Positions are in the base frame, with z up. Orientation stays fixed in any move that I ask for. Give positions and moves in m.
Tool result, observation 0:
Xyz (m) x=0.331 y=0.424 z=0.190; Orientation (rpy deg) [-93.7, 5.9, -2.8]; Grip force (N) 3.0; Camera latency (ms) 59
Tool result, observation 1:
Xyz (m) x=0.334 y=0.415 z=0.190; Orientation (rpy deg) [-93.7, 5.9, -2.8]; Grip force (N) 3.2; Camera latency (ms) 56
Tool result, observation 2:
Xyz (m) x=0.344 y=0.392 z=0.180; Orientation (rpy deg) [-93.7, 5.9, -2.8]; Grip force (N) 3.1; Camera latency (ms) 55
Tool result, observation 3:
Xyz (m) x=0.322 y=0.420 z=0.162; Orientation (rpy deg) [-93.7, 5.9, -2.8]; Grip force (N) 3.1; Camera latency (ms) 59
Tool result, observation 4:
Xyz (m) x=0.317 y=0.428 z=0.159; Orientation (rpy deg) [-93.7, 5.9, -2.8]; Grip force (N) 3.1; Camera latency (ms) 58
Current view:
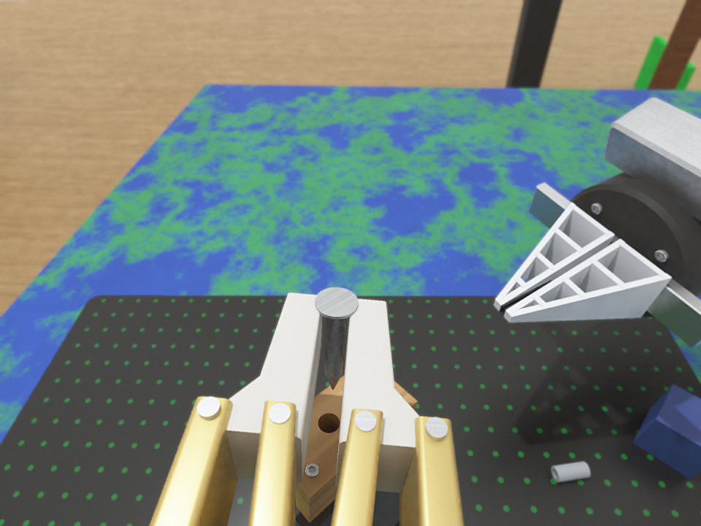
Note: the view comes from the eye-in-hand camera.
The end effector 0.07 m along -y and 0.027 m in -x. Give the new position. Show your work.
Now at x=0.317 y=0.428 z=0.159
Move by x=-0.027 y=-0.070 z=0.000
x: 0.317 - 0.027 = 0.290
y: 0.428 - 0.070 = 0.358
z: 0.159 + 0.000 = 0.159
Answer: x=0.290 y=0.358 z=0.159
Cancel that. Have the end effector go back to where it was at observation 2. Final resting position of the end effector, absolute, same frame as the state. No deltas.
x=0.344 y=0.392 z=0.180
